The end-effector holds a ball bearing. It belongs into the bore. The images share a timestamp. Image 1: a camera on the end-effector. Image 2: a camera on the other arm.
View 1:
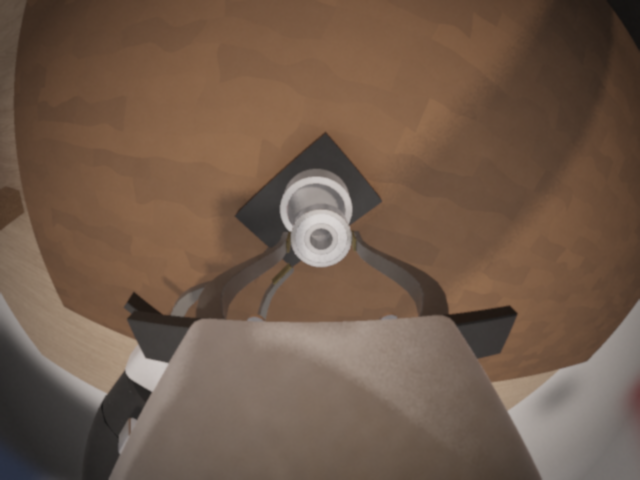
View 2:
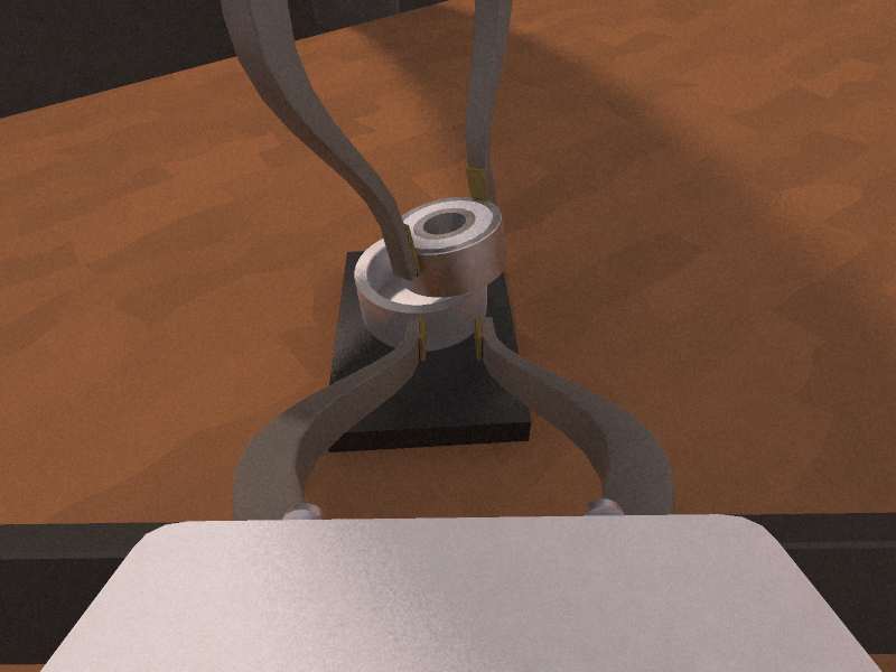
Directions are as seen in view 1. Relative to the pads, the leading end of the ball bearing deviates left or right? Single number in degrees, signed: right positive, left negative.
0

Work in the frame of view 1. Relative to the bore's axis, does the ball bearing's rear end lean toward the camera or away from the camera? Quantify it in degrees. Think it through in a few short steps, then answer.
Leading end at (321, 230)
10 mm back along its center line: (321, 236)
If it were straight, that would be at (321, 238)
The difference has a component of 2.6 px toward the camera
At about 1.38 px/mm, that's 2.6 / 1.38 = 1.9 mm
Its rear end leans asin(1.9 / 10) = 11° that way, so its leading end points away from the camera
Answer: 11 deg toward

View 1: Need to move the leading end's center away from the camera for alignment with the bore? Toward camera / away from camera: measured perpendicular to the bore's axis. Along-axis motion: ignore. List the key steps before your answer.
View 1: leading end at (321, 230), bore at (316, 211)
View 2: leading end at (453, 265), bore at (421, 267)
Let g be the gap along the axis, d the offset away from view 1's camera, and s the offset to the right in view 1
s ≈ 3.3 mm
In view 1 it looks 12.7 mm out along the axis: 0.43 g + 0.9 d - 0.02 s = 12.7
In view 2 it looks -0.1 mm out along the axis: 0.78 g - 0.43 d + 0.45 s = -0.1
Solving: g = 4.6 mm, d = 12.0 mm
Answer: no

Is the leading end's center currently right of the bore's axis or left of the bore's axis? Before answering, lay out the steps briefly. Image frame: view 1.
Leading end at (321, 230), bore at (316, 211)
Gap along the axis ≈ 4.6 mm
Pushed straight in, it lands at (321, 227)
Its miss has a component of 5.0 px right
Scale that way ≈ 1.52 px/mm
Offset = 5.0 / 1.52 = 3.3 mm
Answer: right

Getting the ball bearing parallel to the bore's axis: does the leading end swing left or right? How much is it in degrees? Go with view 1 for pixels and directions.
0 deg

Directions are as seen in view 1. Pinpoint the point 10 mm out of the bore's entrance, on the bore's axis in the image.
(315, 218)

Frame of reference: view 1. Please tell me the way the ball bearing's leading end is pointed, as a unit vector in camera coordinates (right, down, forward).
[0.00, -0.35, 0.94]

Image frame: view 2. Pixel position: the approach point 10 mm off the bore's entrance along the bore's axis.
(418, 244)

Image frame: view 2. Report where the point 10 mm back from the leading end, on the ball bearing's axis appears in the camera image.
(447, 239)

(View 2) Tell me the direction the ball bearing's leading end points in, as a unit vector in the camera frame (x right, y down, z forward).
[0.19, 0.76, 0.62]

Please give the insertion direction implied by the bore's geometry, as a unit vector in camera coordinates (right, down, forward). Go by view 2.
[0.04, 0.70, 0.72]

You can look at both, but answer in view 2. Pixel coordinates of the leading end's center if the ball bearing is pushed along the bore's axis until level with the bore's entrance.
(453, 275)

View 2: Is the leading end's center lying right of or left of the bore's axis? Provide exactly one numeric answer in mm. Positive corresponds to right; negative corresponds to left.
+11.1

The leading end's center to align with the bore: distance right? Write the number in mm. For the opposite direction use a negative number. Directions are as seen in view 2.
-11.1
